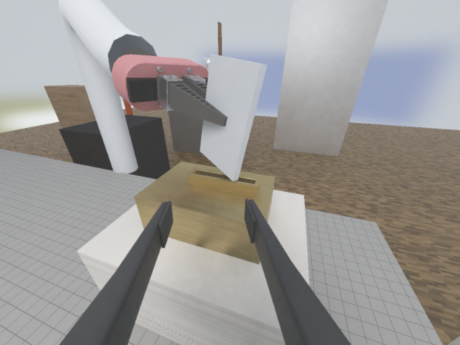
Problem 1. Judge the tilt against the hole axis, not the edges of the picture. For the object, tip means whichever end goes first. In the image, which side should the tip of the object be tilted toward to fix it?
Right
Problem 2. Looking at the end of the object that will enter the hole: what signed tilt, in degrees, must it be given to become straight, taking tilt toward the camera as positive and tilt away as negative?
4°
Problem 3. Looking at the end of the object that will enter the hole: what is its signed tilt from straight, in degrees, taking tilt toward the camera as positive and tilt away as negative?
-4°
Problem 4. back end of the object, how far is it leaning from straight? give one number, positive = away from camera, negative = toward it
-4°
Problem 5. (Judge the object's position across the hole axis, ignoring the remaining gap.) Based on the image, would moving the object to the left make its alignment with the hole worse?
Yes
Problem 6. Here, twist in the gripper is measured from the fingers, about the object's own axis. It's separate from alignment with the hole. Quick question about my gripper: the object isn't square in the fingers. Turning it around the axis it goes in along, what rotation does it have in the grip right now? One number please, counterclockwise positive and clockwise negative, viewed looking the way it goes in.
-10°
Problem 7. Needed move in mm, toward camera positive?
12.9 mm
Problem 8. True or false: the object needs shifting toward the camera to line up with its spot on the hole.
True
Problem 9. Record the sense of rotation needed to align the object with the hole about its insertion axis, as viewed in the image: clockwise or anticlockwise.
anticlockwise
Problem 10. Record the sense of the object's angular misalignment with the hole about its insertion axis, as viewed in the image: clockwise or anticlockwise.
clockwise
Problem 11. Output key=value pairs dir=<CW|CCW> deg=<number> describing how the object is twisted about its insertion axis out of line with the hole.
dir=CW deg=35
